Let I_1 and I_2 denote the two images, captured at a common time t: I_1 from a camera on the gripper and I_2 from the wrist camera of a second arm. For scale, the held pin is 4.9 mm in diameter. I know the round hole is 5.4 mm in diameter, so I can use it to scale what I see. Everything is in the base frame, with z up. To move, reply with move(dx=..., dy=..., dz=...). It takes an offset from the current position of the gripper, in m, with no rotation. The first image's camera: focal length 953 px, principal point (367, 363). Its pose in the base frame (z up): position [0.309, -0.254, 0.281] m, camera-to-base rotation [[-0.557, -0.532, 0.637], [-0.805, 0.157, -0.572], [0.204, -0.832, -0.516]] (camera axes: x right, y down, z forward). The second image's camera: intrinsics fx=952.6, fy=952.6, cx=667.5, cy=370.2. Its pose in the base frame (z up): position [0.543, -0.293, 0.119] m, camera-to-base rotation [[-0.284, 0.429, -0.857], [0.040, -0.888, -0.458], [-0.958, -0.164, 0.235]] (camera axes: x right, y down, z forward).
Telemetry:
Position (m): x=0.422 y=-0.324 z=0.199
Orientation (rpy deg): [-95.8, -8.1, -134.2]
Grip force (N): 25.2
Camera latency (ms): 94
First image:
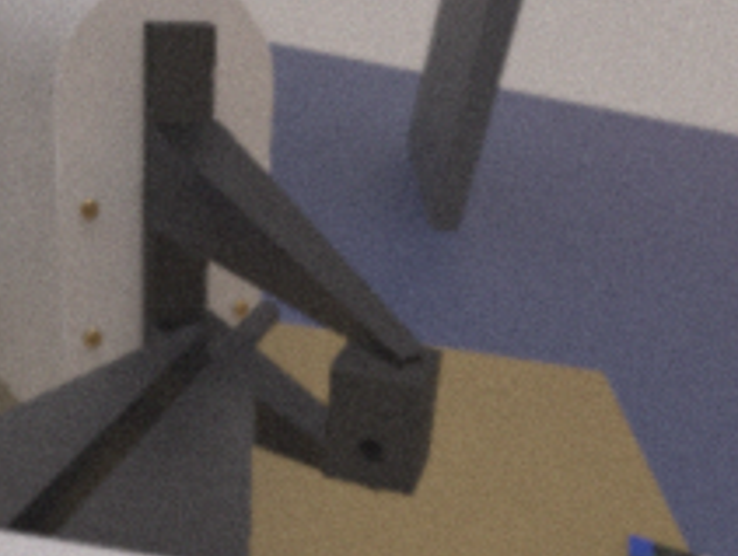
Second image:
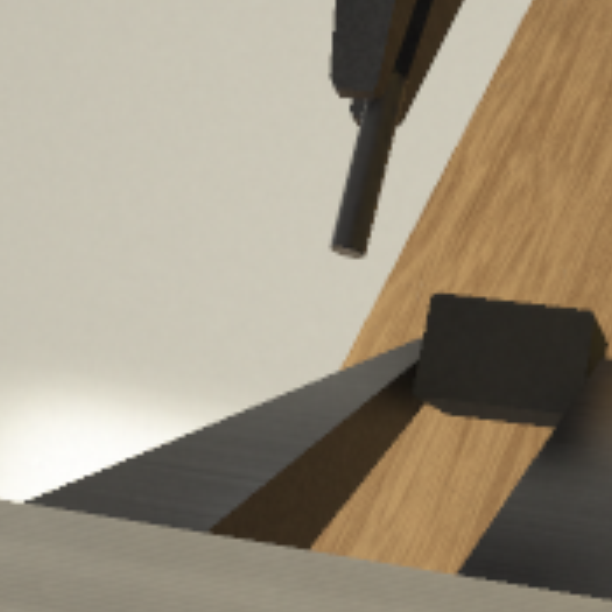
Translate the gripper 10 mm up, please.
move(dx=0.000, dy=0.000, dz=0.010)
